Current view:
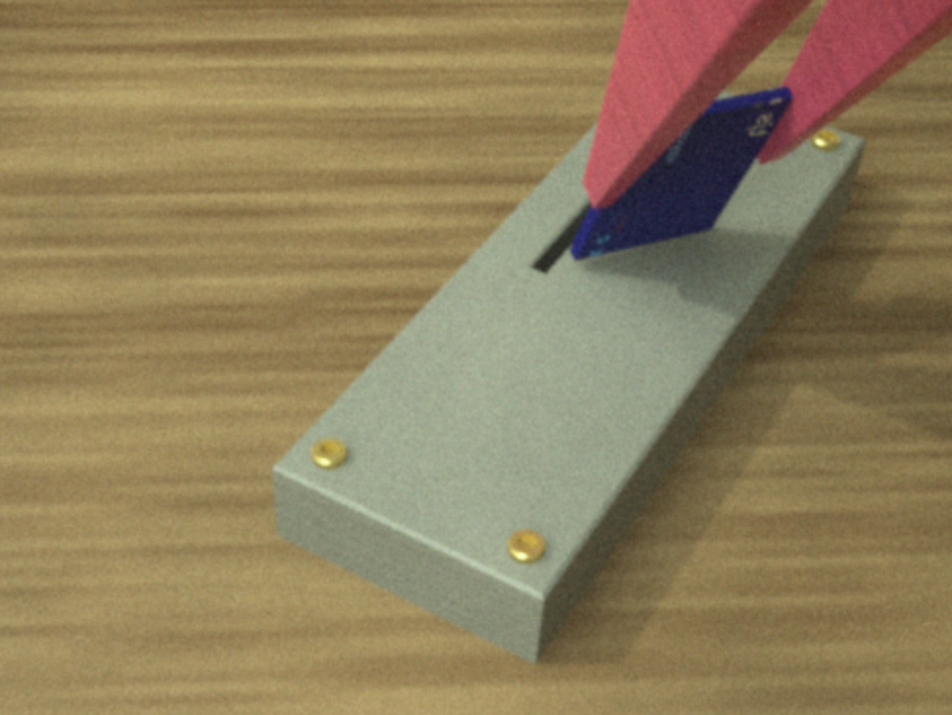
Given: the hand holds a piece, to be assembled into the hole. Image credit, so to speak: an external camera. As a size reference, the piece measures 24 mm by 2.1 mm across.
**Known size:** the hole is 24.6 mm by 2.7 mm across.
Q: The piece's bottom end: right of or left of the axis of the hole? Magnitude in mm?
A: right, 10.2 mm

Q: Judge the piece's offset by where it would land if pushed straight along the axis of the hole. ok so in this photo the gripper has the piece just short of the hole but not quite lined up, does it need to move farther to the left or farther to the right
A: farther to the left

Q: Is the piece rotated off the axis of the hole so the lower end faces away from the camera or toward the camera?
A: away

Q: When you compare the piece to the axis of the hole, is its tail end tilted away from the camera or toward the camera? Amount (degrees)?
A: toward, 15 deg

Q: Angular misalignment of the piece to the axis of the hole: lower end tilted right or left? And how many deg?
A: left, 13 deg

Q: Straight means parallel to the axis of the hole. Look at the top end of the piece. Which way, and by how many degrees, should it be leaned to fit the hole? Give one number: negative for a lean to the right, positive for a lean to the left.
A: +13°

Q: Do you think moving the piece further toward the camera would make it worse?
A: Yes

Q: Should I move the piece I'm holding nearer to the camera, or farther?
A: I should move it farther.

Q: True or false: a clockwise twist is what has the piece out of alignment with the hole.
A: True

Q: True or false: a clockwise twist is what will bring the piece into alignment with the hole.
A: False
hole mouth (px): [575, 226]
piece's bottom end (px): [640, 240]
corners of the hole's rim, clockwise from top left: [603, 183], [618, 189], [546, 272], [530, 266]
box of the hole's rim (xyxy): [530, 183, 618, 272]
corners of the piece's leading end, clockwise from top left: [568, 250], [704, 220], [710, 230], [574, 262]
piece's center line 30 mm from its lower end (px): [711, 114]
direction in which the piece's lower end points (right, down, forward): [-0.19, 0.44, 0.88]
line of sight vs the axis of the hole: 52 deg
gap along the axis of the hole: 1.7 mm
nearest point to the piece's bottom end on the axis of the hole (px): [576, 217]
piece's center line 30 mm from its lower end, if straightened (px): [668, 69]
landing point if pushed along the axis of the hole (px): [639, 249]
